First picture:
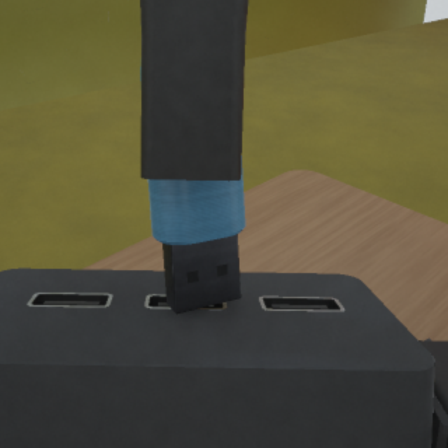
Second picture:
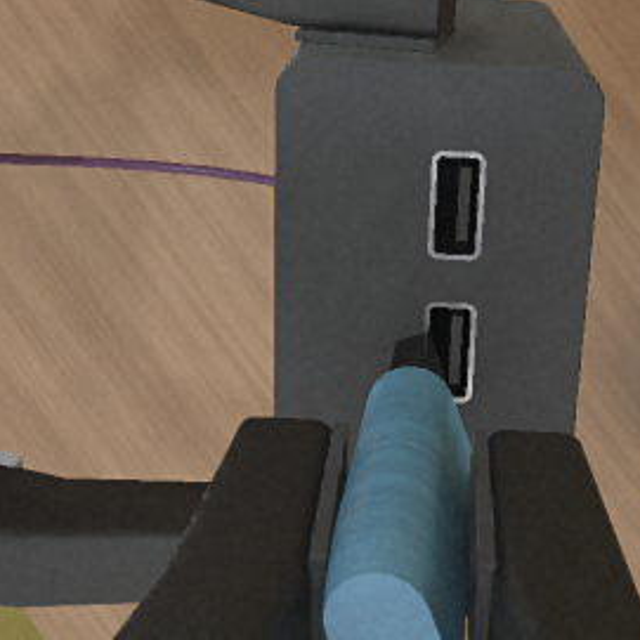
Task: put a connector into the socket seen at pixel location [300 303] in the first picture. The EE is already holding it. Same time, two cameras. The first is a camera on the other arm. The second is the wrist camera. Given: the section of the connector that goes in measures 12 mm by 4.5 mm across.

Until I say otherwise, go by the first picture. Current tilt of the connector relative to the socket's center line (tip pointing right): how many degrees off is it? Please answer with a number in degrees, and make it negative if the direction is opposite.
4
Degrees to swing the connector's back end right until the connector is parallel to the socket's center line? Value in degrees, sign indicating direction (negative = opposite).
4
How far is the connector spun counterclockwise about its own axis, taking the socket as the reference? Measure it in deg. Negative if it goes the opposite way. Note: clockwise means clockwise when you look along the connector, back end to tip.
22
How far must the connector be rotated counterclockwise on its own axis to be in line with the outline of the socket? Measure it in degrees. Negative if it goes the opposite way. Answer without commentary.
-22
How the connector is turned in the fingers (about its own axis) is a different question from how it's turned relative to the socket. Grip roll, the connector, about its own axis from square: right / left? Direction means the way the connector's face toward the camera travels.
right
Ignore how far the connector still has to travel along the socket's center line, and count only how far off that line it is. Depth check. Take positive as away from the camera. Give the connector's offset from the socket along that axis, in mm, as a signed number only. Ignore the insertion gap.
-4.7
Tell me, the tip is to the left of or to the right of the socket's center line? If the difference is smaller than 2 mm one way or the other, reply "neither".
left
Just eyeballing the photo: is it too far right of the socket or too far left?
It's too far left.
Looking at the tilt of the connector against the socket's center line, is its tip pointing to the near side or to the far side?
far side
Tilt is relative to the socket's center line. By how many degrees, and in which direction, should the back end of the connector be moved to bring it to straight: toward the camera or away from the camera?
4°, away from the camera
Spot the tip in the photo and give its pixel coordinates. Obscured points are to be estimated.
(204, 301)
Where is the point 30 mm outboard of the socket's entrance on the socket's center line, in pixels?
(305, 130)
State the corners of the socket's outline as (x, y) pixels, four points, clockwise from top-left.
(261, 297), (333, 298), (341, 310), (266, 309)
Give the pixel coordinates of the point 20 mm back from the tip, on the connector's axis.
(196, 185)
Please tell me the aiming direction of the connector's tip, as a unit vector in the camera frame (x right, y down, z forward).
[0.07, 0.99, 0.12]
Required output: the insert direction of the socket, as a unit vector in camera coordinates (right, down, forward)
[-0.02, 1.00, 0.06]
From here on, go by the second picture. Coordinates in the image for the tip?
(427, 378)
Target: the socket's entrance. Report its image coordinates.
(441, 487)
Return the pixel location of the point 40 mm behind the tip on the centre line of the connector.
(395, 607)
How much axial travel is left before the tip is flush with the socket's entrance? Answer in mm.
1.1 mm
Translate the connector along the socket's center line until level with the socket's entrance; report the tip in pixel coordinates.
(427, 373)
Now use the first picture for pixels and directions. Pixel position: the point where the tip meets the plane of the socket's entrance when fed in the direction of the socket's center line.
(204, 307)
